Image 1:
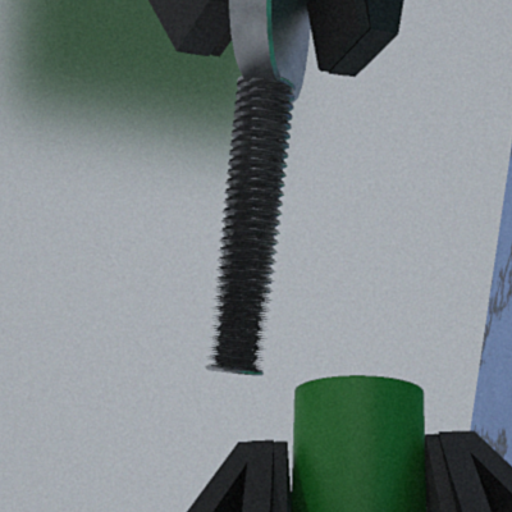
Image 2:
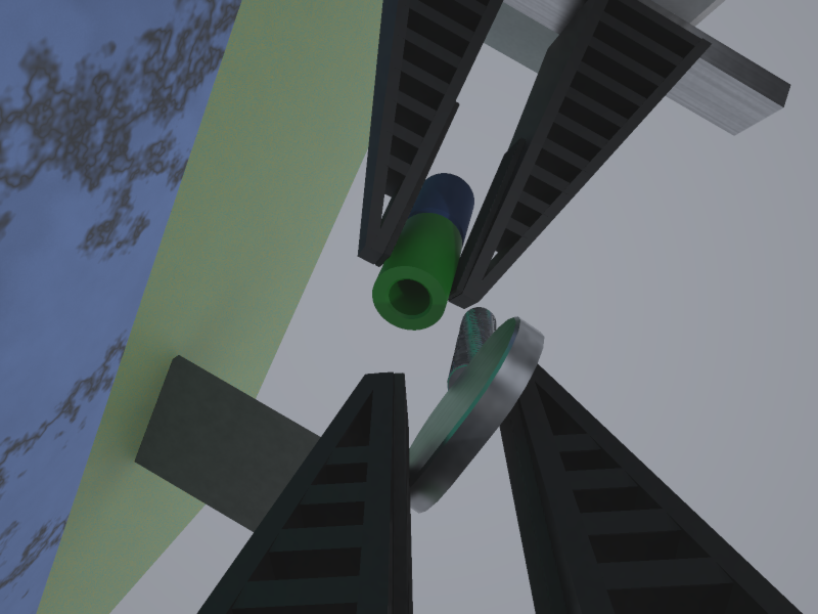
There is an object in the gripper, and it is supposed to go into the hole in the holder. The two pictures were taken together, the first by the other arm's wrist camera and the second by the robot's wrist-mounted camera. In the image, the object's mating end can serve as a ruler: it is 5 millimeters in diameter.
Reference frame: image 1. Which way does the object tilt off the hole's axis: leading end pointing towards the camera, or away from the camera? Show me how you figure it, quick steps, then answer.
Leading end at [234, 372]
30 mm back along its center line: [274, 10]
If it were straight, that would be at [250, 62]
The difference has a component of 66.5 px towards the camera
At about 7.51 px/mm, that's 66.5 / 7.51 = 8.9 mm
Its rear end leans asin(8.9 / 30) = 17° that way, so its leading end points away from the camera
Final answer: away
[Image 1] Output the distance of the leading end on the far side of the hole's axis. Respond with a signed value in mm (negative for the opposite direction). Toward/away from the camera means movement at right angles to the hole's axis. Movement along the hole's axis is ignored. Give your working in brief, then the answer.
Image 1: leading end at [234, 372], hole at [358, 392]
Image 2: leading end at [479, 323], hole at [408, 299]
Let g be the gap along the axis, d the offset away from image 1's camera, and s the offset to the right in image 1
s ≈ -10.4 mm
In image 1 it looks 1.6 mm out along the axis: 0.97 g - 0.25 d - 0.02 s = 1.6
In image 2 it looks -0.3 mm out along the axis: 0.56 g + 0.82 d - 0.1 s = -0.3
Solving: g = 0.9 mm, d = -2.2 mm
Final answer: -2.2
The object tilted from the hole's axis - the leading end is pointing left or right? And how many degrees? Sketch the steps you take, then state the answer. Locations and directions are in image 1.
Leading end at [234, 372]
30 mm back along its center line: [274, 10]
If it were straight, that would be at [250, 62]
The difference has a component of 28.6 px right
At about 11.43 px/mm, that's 28.6 / 11.43 = 2.5 mm
Its rear end leans asin(2.5 / 30) = 5° that way, so its leading end points left
Final answer: left, 5 degrees
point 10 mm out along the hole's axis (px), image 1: [359, 282]
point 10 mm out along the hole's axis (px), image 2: [393, 339]
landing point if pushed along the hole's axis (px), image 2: [479, 319]
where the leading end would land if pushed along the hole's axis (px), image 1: [233, 382]
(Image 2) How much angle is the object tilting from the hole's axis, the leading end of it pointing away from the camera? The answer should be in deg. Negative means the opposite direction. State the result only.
18
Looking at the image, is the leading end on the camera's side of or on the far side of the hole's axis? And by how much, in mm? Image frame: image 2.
far side, 0.1 mm
